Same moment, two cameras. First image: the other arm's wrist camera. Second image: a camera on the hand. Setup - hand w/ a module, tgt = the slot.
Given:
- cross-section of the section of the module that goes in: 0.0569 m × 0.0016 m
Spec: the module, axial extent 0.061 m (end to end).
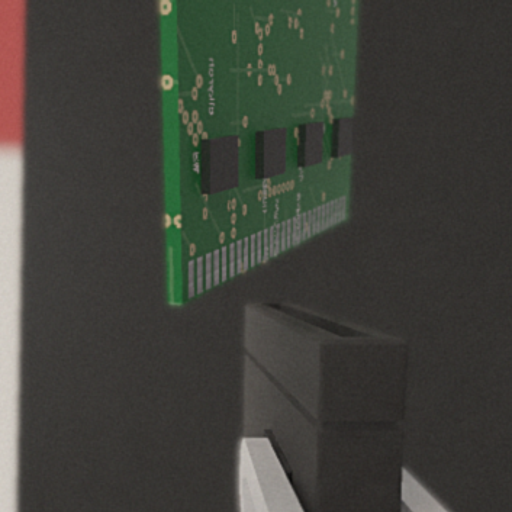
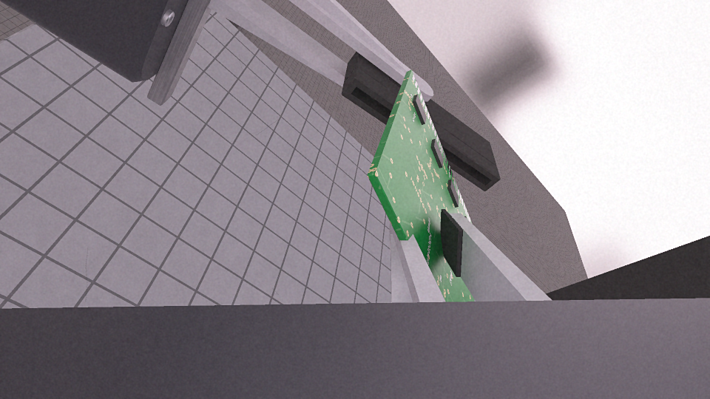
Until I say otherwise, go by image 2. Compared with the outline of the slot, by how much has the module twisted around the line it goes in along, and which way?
Clockwise, 28.0°.
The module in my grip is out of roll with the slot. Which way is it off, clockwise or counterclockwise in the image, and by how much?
Clockwise, by 28.0°.
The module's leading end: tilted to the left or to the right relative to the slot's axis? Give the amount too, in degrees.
6.2° right
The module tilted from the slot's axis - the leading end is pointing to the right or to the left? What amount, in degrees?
6.2° right
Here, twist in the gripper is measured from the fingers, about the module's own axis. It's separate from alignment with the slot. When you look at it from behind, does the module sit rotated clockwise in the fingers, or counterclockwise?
counterclockwise
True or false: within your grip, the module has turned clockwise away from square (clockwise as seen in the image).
False
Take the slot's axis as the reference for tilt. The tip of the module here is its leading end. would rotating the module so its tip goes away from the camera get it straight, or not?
no
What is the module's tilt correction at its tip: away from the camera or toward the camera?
The tip needs 9.3° toward the camera.
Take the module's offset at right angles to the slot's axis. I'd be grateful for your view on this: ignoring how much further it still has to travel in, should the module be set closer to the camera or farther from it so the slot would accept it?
closer
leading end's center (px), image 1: (277, 253)
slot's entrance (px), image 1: (302, 315)
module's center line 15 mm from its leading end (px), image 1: (280, 126)
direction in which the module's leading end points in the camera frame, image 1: [0.03, 0.94, 0.34]
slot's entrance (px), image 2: (425, 139)
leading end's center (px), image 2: (442, 154)
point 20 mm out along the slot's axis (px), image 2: (429, 177)
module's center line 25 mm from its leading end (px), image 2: (438, 196)
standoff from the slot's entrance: 7 mm
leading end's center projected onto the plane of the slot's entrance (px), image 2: (440, 141)
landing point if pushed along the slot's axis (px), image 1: (276, 313)
